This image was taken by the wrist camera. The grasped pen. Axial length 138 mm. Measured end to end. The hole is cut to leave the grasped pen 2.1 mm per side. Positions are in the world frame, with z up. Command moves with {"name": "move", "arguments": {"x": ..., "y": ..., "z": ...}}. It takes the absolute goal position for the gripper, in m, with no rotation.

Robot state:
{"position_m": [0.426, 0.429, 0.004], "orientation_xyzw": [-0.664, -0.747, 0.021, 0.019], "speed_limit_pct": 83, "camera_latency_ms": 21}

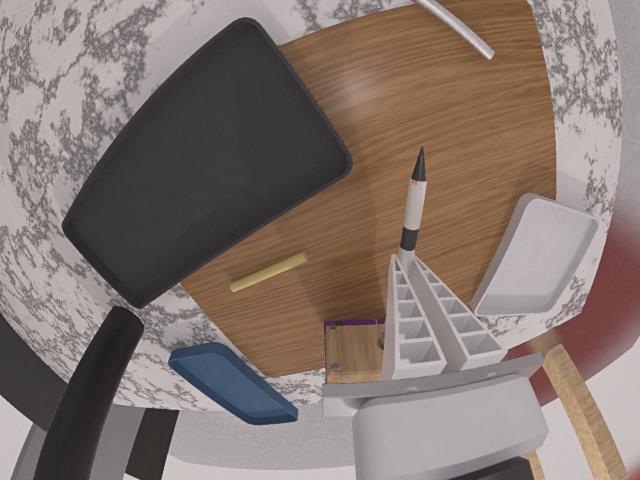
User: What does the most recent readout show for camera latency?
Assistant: 21 ms
